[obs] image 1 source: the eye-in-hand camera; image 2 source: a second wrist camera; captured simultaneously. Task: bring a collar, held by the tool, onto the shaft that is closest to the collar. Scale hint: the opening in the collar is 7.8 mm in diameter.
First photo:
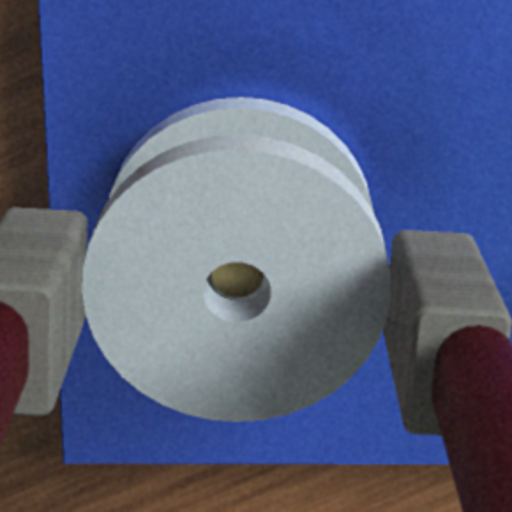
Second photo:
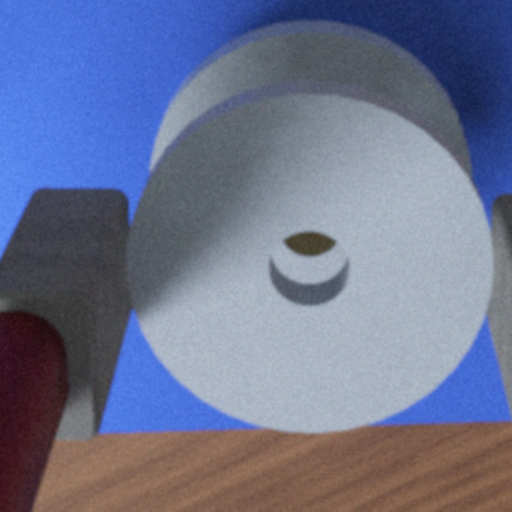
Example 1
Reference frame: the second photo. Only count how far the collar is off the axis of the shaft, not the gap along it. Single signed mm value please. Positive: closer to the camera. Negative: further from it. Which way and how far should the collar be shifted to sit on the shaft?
1
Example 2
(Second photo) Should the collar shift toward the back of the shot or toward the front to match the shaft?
Toward the front
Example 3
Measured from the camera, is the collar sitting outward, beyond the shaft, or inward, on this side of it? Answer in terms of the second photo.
Outward
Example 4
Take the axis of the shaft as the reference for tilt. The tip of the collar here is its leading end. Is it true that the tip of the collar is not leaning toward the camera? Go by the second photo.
Yes
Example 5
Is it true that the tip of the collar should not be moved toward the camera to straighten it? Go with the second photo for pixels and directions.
No
